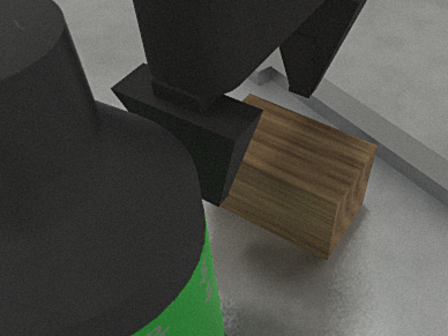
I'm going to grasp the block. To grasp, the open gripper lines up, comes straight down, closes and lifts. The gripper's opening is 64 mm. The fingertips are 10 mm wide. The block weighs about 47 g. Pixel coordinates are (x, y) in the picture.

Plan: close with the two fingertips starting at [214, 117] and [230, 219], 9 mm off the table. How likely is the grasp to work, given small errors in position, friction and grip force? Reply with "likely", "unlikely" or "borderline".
unlikely
